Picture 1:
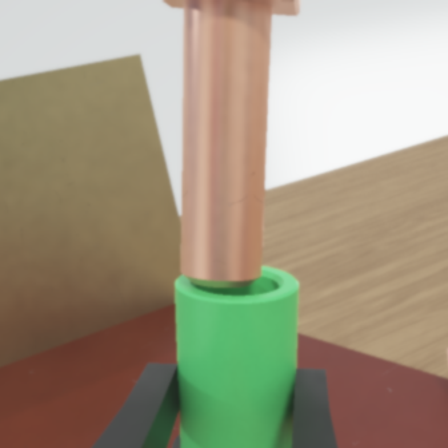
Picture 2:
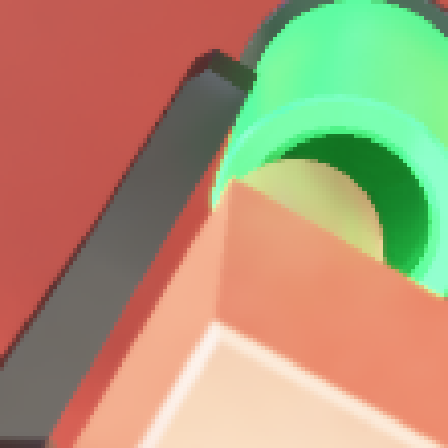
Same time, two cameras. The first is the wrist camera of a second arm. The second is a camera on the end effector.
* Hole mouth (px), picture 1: (237,280)
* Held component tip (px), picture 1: (221,280)
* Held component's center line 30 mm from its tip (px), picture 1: (226,73)
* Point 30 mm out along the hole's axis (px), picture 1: (236,77)
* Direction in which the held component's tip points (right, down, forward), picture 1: [-0.06, 0.95, 0.32]
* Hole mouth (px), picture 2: (341,223)
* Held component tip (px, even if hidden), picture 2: (297,237)
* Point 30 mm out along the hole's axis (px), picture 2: (312,372)
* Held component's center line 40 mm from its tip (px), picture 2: (295,402)
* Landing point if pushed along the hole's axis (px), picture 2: (298,234)
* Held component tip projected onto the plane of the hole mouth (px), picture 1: (221,285)
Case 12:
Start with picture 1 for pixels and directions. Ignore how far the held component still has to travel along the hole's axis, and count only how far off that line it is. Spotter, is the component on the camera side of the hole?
Yes
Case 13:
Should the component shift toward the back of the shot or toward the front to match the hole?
Toward the back
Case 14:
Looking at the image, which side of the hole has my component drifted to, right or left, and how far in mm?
Left, 2 mm
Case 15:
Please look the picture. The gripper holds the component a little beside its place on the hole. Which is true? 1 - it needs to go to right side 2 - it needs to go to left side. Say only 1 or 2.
1
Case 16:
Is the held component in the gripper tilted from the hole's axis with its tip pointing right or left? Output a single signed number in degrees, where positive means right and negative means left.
-2
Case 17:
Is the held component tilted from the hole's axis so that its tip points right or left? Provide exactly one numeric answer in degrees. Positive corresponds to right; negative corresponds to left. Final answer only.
-2
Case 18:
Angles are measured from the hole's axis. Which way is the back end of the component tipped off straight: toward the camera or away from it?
The back end is tipped away from the camera.
